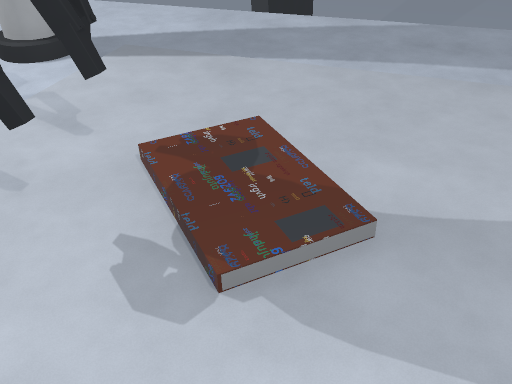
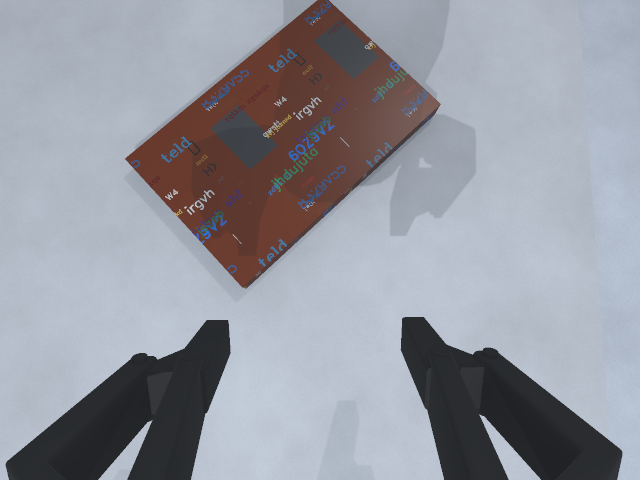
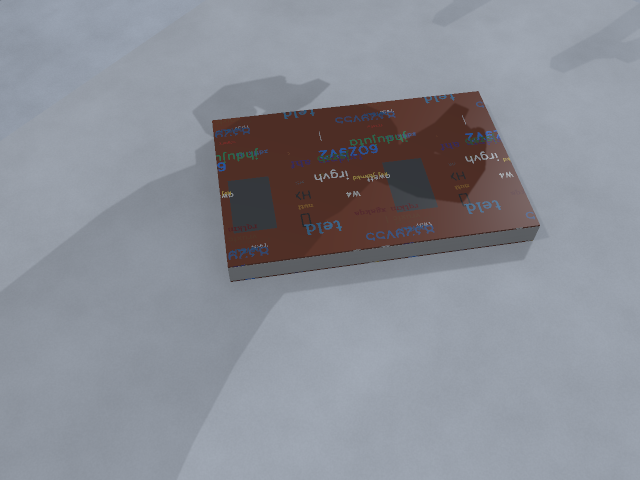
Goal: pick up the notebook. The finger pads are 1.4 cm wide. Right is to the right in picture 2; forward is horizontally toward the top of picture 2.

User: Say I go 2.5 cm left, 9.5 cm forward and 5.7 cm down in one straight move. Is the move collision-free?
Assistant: No
